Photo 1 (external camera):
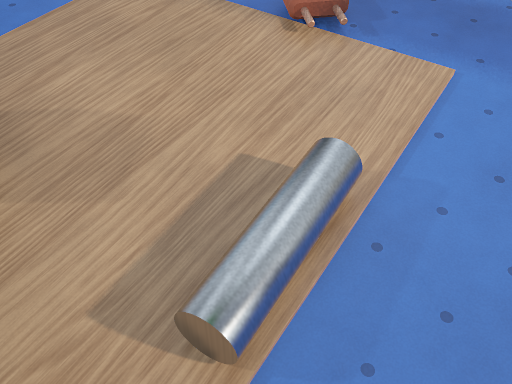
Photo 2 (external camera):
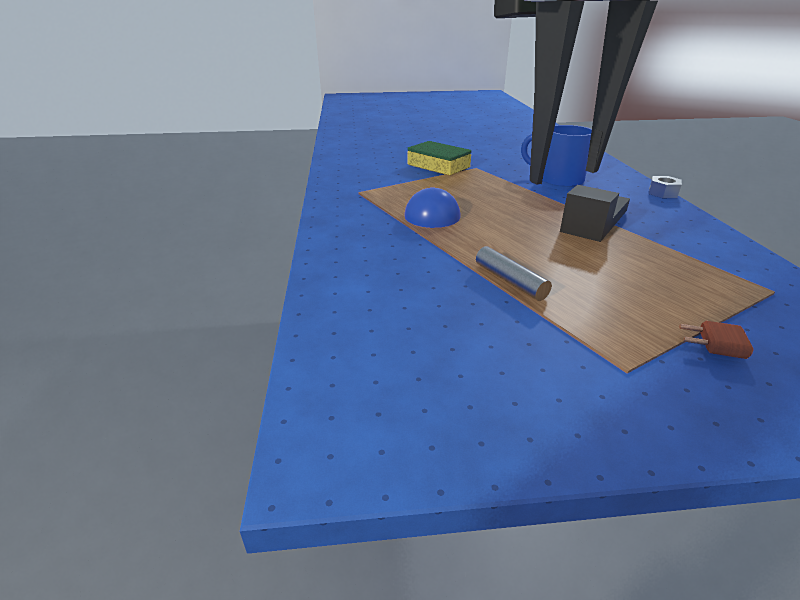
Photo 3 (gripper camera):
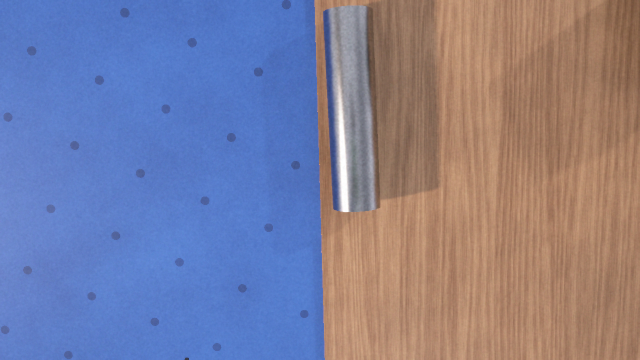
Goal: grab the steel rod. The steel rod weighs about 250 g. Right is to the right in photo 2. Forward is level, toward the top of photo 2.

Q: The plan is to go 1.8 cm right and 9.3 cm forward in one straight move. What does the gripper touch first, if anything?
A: Nothing
